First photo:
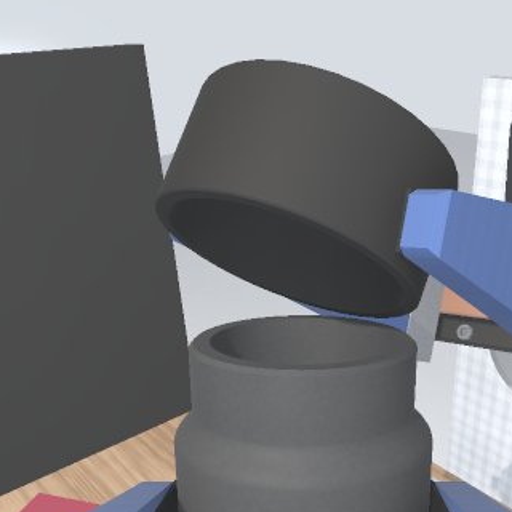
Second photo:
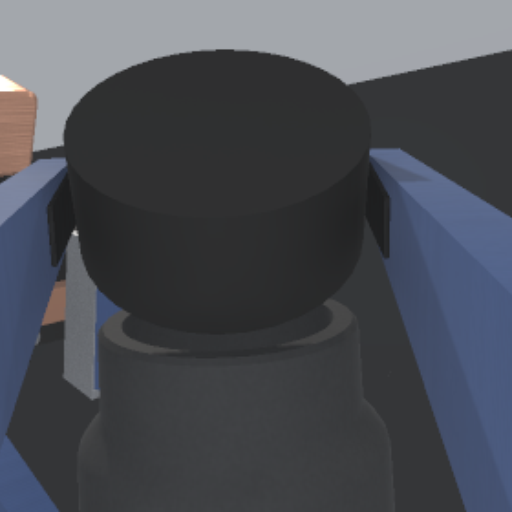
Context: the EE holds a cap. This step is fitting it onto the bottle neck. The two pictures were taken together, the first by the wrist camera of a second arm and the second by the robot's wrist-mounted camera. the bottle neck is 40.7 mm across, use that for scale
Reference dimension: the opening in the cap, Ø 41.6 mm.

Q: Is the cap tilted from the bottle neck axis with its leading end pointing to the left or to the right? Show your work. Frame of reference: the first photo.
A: Leading end at (286, 263)
20 mm back along its center line: (325, 157)
If it were straight, that would be at (284, 136)
The difference has a component of 41.9 px to the right
At about 6.05 px/mm, that's 41.9 / 6.05 = 6.9 mm
Its tail end leans asin(6.9 / 20) = 20° that way, so its leading end points to the left
Answer: left
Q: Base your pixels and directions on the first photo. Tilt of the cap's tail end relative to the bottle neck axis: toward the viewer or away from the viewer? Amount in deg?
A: away, 26 deg
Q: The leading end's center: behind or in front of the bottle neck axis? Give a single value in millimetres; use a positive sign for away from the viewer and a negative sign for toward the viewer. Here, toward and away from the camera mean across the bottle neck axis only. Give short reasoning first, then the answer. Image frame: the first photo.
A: The first photo: leading end at (286, 263), bottle neck at (303, 338)
The second photo: leading end at (221, 224), bottle neck at (227, 317)
Let g be the gap along the axis, d the offset away from the first photo's camera, and s the offset to the right in the first photo
s ≈ -2.8 mm
In the first photo it looks 12.6 mm out along the axis: 0.97 g + 0.25 d = 12.6
In the second photo it looks -0.3 mm across the axis (right is positive): 0.66 d - 0.75 s = -0.3
Solving: g = 13.9 mm, d = -3.6 mm
Answer: -3.6
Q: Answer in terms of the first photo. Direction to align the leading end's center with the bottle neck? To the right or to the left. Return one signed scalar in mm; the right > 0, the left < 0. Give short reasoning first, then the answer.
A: Leading end at (286, 263), bottle neck at (303, 338)
Gap along the axis ≈ 13.9 mm
Pushed straight on, it lands at (287, 343)
Its miss has a component of 15.6 px to the left
Scale that way ≈ 5.65 px/mm
Offset = 15.6 / 5.65 = 2.8 mm
Answer: 2.8
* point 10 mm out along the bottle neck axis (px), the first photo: (302, 282)
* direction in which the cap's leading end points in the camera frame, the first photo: [-0.33, 0.93, -0.14]
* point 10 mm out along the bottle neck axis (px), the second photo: (224, 253)
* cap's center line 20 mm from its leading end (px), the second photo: (216, 122)
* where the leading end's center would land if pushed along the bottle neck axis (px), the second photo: (225, 310)
